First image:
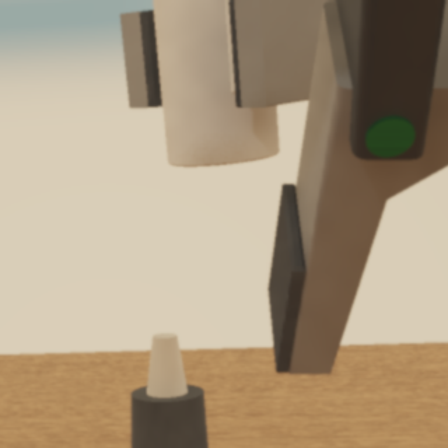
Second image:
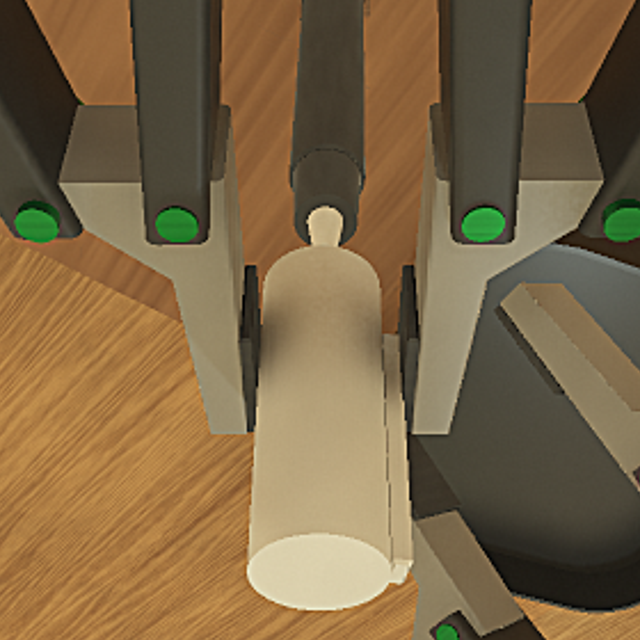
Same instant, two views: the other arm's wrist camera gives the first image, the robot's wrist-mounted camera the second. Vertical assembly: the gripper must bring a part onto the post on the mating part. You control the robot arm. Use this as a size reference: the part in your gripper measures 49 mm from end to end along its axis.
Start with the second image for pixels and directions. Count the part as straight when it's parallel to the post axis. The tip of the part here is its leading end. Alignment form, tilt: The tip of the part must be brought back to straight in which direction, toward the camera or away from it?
The tip must be brought back 4° away from the camera.

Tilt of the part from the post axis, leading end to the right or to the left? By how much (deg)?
1 degree left

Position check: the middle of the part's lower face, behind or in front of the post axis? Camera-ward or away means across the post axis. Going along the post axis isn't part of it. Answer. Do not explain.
In front

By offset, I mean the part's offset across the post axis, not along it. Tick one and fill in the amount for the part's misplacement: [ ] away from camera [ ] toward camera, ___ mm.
Toward camera, 12.3 mm
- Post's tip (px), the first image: x=164, y=335
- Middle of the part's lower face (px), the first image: x=223, y=158
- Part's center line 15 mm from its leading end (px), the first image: x=215, y=56
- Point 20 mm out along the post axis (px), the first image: x=159, y=203
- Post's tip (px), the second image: x=324, y=252
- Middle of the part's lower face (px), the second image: x=321, y=289
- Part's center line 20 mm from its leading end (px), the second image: x=320, y=391
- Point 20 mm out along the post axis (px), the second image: x=322, y=328
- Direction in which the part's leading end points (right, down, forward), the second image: [0.01, -0.79, 0.61]
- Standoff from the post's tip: 25.7 mm
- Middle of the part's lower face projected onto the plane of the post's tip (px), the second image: x=325, y=190
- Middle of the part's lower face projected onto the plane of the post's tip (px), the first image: x=228, y=323

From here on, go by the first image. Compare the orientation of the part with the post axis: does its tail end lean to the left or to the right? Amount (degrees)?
3 degrees left

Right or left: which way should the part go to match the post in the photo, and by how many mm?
Left, 9.9 mm

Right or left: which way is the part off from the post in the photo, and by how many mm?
Right, 9.9 mm
